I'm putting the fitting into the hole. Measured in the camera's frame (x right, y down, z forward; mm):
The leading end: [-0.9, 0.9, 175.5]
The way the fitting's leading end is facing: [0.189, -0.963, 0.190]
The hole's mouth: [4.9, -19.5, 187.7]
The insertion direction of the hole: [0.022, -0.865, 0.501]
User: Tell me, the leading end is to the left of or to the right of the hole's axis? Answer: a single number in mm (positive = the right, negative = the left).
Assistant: -5.2
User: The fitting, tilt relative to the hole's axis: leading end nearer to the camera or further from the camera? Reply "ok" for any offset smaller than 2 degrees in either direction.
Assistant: Nearer
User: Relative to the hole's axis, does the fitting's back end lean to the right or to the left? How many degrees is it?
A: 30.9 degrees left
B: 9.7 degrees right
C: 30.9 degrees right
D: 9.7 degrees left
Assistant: D
